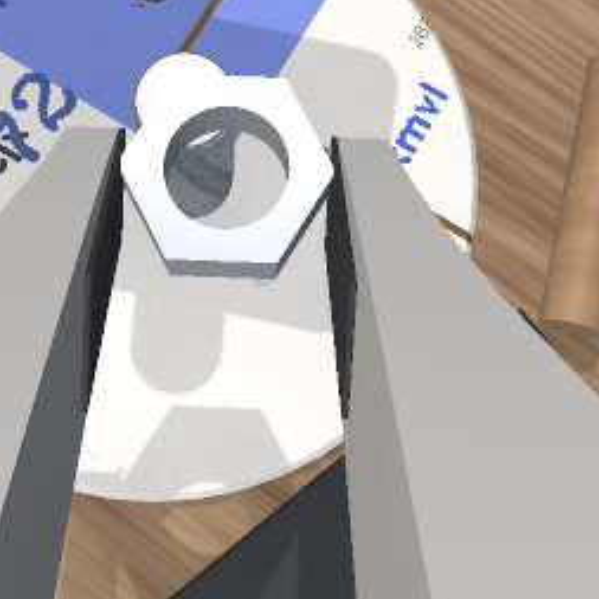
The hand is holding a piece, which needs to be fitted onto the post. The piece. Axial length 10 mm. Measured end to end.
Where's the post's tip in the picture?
(184, 99)
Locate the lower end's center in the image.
(227, 188)
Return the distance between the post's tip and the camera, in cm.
19.9 cm
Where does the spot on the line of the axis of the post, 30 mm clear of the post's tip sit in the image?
(178, 18)
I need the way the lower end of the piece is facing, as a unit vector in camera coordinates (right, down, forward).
[-0.07, 0.32, 0.95]
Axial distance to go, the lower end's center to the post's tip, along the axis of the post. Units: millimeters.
8.0 mm
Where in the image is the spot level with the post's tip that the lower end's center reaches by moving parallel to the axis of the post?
(227, 203)
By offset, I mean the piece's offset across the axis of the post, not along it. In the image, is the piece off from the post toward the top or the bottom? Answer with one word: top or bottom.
bottom
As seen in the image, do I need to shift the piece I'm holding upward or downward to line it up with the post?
upward
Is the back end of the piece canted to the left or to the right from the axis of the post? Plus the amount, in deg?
1° left
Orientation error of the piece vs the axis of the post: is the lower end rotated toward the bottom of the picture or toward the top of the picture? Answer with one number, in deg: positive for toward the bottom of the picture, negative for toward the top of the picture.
0
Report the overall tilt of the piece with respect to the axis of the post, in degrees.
1
